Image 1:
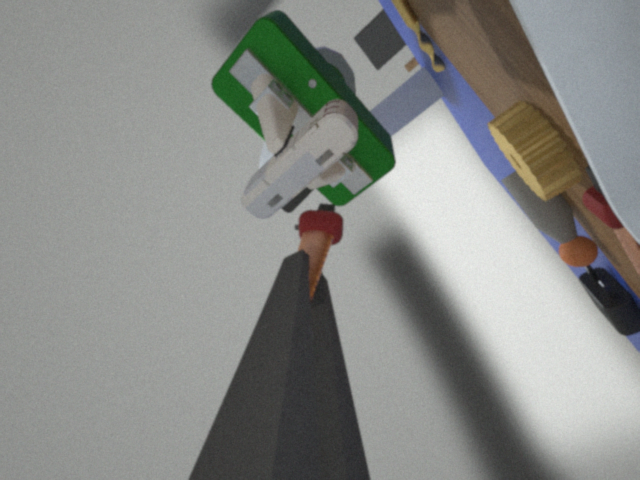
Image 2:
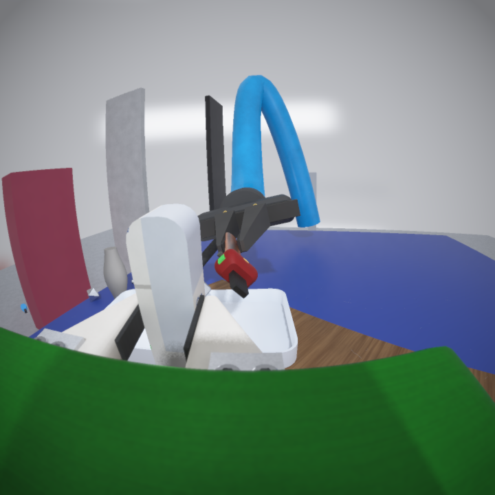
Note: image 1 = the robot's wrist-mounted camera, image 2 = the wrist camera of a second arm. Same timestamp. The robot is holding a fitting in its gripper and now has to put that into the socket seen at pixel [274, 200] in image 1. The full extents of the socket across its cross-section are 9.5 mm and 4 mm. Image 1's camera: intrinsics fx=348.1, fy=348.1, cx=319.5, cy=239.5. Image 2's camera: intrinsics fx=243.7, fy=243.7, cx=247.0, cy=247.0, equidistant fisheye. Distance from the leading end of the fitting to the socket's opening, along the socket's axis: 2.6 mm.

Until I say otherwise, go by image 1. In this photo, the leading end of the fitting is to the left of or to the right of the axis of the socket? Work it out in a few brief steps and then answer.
Tip at (327, 205), socket at (274, 200)
Gap along the axis ≈ 2.6 mm
Pushed straight in, it lands at (328, 203)
Its miss has a component of 52.4 px to the right
Scale that way ≈ 1.87 px/mm
Offset = 52.4 / 1.87 = 28.0 mm
Answer: right
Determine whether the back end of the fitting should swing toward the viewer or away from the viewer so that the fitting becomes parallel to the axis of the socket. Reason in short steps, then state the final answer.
If it were straight, the fitting would be seen about 33° from end-on
It's seen about 29° from end-on
Its back end leans 33 - 29 = 4° toward the viewer, so its tip points away from the viewer
Answer: away
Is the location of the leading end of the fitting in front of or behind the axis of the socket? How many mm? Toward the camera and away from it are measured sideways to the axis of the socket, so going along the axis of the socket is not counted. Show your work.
Tip at (327, 205), socket at (274, 200)
Gap along the axis ≈ 2.6 mm
Pushed straight in, it lands at (328, 203)
Its miss has a component of 11.0 px toward the viewer
Scale that way ≈ 1.57 px/mm
Offset = 11.0 / 1.57 = 7.0 mm
Answer: in front, 7.0 mm
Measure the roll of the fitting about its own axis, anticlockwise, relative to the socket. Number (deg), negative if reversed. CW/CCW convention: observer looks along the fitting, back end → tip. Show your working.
Across its tip, its midline runs from (321, 205) to (334, 206)
Matched to the socket, that would run from (323, 209) to (332, 202)
So it's rolled about 45° clockwise
Answer: -45
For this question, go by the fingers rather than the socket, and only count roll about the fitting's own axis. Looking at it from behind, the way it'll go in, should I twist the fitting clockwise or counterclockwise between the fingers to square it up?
counterclockwise
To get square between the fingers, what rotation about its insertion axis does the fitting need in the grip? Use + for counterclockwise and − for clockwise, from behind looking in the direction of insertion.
31°
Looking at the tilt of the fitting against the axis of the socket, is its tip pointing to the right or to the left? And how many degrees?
right, 6°
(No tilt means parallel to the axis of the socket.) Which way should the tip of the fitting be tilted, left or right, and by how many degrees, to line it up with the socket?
Left, 6 degrees
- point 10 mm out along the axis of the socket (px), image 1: (271, 211)
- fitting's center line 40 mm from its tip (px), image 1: (313, 249)
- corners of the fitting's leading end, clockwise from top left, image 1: (321, 203), (334, 204), (334, 208), (321, 207)
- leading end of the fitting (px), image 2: (239, 292)
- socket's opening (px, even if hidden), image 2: (187, 248)
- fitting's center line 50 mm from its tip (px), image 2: (233, 250)
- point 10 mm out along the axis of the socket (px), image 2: (192, 240)
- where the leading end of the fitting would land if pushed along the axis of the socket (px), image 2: (239, 295)
